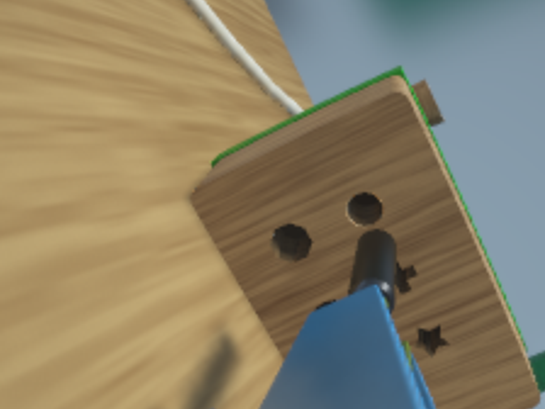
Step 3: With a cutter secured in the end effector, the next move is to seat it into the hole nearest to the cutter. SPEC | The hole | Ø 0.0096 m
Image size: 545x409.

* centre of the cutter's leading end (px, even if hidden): (376, 246)
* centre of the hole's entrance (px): (364, 209)
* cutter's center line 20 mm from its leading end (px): (373, 277)
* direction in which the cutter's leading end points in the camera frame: [0.05, -0.46, 0.89]
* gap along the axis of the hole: 29.8 mm
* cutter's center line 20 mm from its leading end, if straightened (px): (375, 280)
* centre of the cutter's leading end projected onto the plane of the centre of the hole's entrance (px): (378, 208)
